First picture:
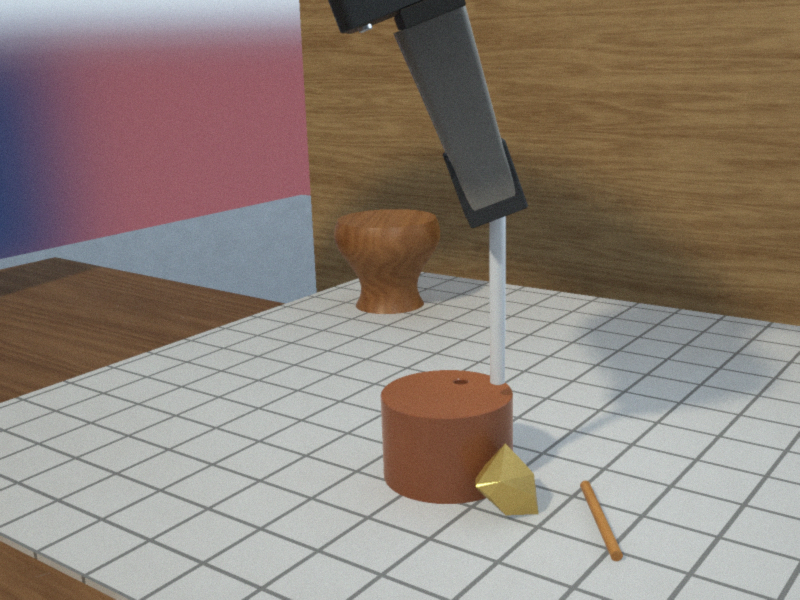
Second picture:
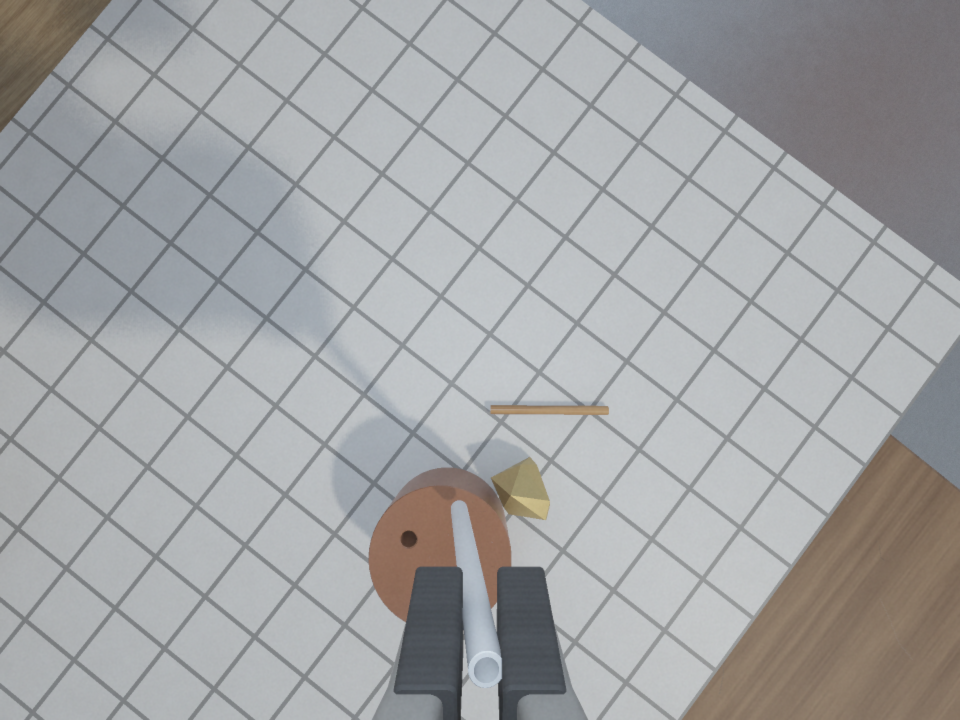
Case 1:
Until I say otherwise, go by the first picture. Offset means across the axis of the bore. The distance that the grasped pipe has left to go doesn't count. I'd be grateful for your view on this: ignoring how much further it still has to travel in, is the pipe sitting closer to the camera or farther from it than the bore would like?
closer
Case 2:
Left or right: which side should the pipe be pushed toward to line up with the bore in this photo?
left
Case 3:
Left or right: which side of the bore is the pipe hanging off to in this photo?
right
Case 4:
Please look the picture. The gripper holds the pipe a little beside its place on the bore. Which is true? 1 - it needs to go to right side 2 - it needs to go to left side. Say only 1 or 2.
2
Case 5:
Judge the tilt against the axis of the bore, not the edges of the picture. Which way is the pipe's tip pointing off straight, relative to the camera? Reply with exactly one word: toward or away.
away
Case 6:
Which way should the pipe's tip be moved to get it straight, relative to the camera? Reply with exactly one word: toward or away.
toward
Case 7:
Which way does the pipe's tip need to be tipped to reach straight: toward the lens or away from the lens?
Toward the lens, by 5°.
